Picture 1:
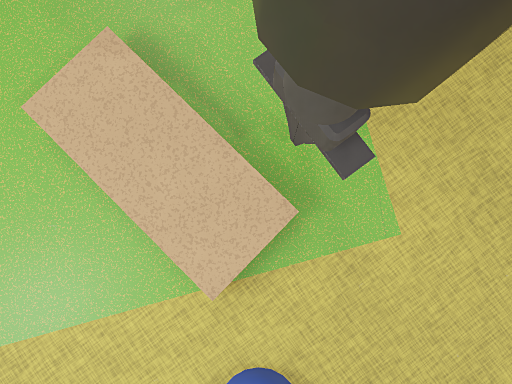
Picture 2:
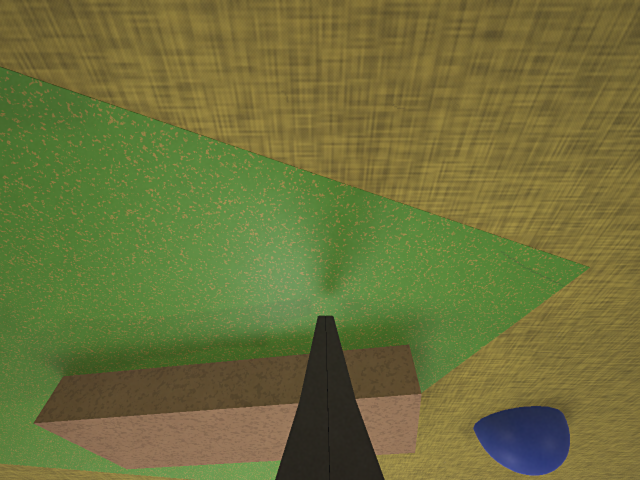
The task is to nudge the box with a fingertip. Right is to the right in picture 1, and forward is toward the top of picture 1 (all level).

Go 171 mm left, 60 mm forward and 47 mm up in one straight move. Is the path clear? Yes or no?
Yes
